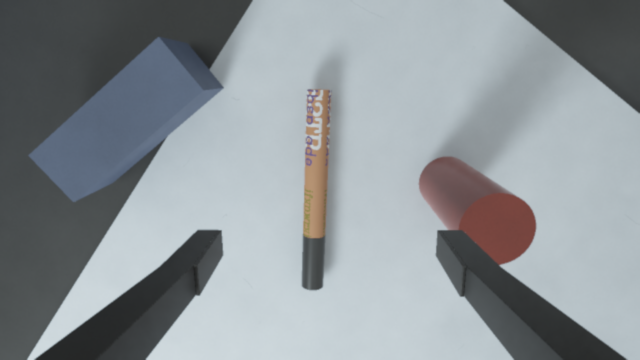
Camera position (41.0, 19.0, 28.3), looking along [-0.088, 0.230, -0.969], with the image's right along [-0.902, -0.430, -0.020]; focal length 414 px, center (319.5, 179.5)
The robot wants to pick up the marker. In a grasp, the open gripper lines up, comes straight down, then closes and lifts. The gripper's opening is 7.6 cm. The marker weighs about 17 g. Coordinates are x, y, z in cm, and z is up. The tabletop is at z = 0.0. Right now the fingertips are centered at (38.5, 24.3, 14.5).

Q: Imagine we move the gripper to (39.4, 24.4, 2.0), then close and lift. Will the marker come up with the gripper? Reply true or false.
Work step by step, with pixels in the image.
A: Open fingertips: (257, 163) and (374, 163)
Their height above the table: 2.0 cm
Way in: clear.
Between the pads: nothing. They close 0.4 cm short of it.
Answer: false

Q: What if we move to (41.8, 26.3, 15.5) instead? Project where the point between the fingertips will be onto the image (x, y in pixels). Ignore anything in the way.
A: (214, 264)

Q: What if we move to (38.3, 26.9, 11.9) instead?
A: (306, 271)

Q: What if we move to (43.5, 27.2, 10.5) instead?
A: (201, 218)

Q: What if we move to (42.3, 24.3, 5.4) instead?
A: (267, 150)

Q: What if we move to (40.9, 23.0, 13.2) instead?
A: (287, 174)

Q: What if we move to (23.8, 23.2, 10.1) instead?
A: (610, 311)
